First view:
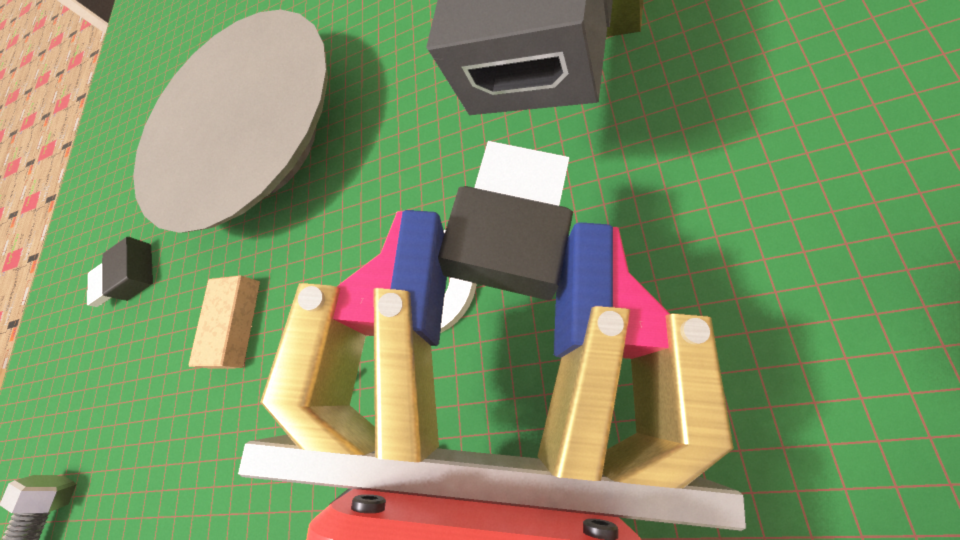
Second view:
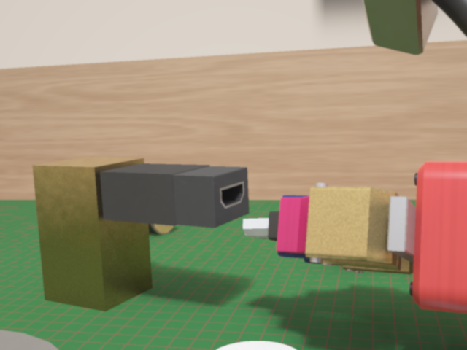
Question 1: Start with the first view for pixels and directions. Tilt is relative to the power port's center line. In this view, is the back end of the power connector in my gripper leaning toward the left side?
Yes
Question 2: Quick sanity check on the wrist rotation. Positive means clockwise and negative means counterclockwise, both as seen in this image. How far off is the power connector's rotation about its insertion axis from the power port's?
20°
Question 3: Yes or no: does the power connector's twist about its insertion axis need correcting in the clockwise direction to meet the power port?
No
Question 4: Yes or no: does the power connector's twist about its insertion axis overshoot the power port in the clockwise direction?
Yes
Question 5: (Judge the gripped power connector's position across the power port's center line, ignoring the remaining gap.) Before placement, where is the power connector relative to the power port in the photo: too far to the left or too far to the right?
It's too far to the right.
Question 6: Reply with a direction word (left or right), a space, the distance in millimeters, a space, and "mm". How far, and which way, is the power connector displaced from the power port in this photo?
right 5.3 mm
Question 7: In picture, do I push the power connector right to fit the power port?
No
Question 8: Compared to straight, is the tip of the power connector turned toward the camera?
No
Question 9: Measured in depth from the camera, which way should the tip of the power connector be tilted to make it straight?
Toward the camera
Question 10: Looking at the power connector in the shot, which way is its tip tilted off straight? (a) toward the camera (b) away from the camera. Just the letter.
b
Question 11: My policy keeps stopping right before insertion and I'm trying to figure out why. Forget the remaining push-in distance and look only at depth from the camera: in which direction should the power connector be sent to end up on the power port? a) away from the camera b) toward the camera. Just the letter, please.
b
